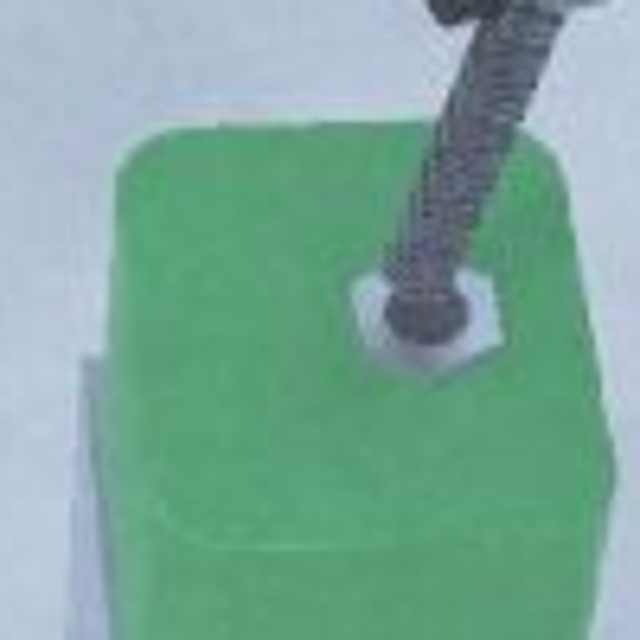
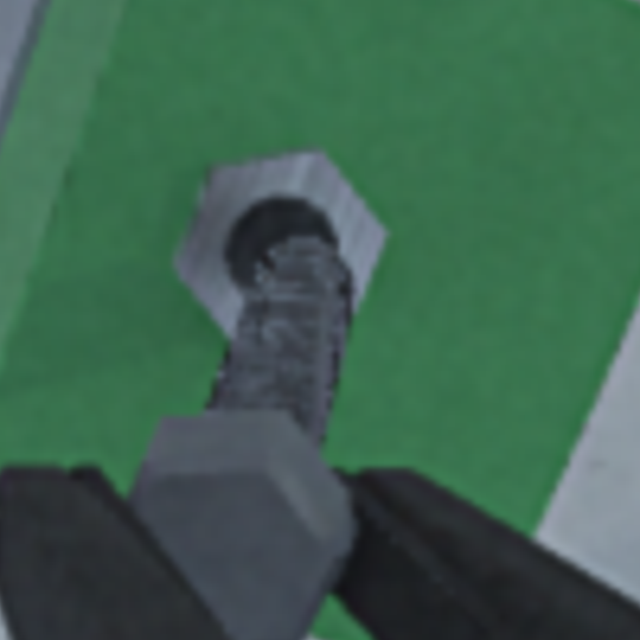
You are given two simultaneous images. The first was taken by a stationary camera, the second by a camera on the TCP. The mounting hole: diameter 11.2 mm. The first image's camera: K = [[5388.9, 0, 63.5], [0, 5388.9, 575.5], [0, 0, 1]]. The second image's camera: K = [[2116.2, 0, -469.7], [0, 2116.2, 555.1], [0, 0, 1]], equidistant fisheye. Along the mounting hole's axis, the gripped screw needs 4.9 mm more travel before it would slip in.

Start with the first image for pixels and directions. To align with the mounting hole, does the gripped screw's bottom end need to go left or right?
Right
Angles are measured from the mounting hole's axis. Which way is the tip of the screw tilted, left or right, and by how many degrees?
Left, 12.4 degrees
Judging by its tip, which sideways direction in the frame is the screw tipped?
Left
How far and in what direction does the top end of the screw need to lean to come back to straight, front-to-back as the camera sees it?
12.6° toward the camera
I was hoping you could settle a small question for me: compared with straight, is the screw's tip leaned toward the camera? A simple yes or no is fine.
Yes
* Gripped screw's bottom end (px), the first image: (414, 279)
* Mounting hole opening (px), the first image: (427, 312)
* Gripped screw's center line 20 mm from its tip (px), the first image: (464, 158)
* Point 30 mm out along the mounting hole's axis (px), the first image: (448, 153)
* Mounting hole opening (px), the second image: (282, 252)
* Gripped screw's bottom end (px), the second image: (305, 287)
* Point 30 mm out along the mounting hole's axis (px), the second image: (353, 348)
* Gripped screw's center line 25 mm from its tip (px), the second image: (276, 386)
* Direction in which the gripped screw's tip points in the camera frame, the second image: [0.42, -0.44, 0.80]
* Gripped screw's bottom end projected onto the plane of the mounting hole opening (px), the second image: (295, 273)
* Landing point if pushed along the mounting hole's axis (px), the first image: (411, 304)
